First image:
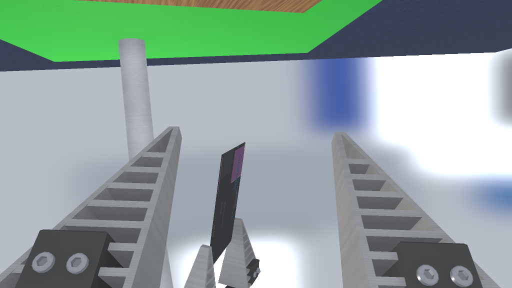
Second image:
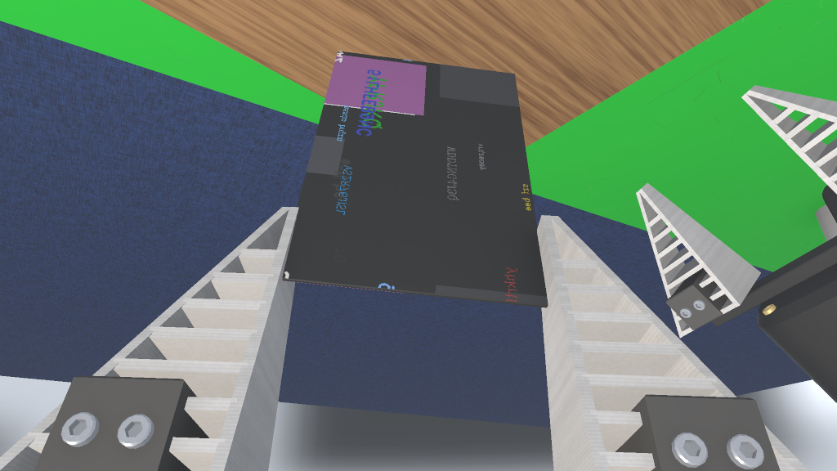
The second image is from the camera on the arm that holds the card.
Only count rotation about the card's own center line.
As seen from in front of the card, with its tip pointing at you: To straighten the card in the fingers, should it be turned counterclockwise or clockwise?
clockwise

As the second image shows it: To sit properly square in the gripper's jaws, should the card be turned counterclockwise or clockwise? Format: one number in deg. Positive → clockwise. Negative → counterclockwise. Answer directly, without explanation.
-6

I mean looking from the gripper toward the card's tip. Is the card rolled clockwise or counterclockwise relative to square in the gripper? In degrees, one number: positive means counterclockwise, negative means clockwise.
-6

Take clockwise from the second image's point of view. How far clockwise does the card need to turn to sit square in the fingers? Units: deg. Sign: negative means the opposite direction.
-6
